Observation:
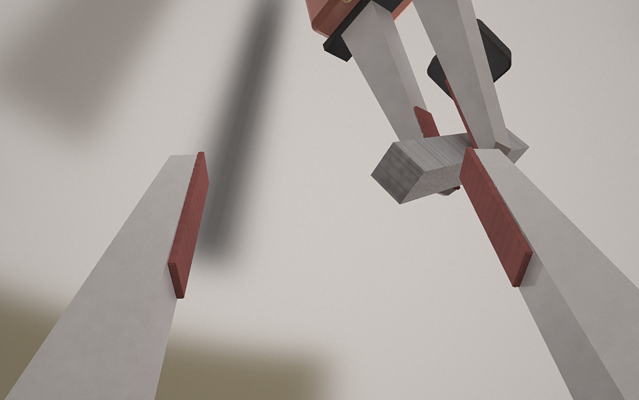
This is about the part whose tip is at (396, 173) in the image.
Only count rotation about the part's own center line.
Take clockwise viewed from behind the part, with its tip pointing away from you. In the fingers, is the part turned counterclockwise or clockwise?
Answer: clockwise
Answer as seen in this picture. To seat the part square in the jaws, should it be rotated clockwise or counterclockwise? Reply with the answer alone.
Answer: clockwise
